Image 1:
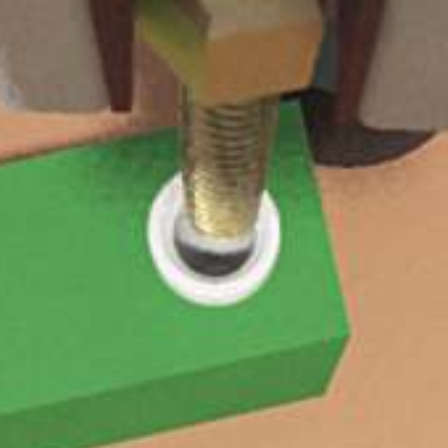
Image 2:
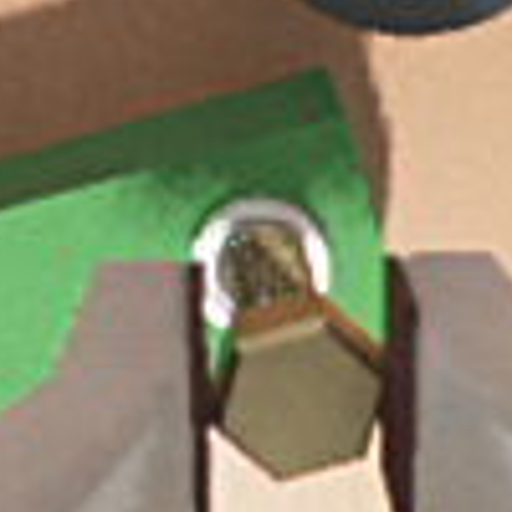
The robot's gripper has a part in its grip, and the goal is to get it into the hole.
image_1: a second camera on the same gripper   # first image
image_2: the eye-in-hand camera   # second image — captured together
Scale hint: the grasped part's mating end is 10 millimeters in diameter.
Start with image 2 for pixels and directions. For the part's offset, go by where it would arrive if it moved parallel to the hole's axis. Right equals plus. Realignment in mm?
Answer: -1.1 mm
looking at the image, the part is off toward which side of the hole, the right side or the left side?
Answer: the right side
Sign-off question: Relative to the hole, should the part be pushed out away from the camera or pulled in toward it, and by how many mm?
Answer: Out away from the camera, 1.8 mm
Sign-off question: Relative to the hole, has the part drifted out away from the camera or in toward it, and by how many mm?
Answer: In toward the camera, 1.8 mm
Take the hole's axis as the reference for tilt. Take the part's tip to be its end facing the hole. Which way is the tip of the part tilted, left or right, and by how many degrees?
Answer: Left, 2 degrees
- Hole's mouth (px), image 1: [214, 228]
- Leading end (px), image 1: [221, 205]
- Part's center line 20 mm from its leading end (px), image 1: [229, 98]
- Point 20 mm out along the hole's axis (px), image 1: [212, 130]
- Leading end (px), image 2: [267, 263]
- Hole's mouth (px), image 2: [259, 272]
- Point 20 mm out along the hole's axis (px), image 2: [266, 334]
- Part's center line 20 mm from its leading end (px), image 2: [282, 325]
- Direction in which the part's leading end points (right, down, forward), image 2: [-0.05, -0.32, 0.95]
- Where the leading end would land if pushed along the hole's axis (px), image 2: [266, 257]
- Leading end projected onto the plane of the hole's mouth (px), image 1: [221, 214]
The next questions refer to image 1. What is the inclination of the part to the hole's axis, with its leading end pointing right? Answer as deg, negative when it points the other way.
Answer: -2
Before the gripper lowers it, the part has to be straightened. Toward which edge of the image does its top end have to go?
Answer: Left
